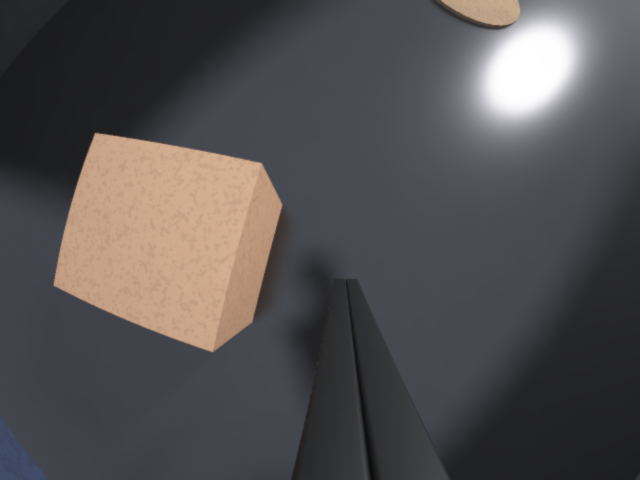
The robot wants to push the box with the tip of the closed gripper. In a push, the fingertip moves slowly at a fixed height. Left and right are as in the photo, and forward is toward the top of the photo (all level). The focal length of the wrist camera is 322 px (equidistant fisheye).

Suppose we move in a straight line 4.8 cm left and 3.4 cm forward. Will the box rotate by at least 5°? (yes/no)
yes

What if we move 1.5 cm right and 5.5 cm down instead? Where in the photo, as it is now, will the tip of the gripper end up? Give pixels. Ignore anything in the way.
[363, 286]

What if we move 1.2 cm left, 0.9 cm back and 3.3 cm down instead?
[311, 308]

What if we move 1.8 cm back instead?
[344, 342]

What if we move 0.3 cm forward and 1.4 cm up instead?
[348, 288]

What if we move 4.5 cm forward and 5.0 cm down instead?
[335, 199]
